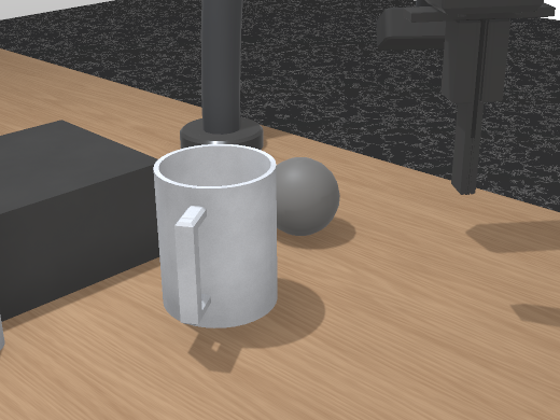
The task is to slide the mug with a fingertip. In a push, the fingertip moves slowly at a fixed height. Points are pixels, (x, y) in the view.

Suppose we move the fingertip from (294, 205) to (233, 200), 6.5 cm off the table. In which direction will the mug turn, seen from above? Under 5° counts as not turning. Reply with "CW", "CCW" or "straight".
CCW
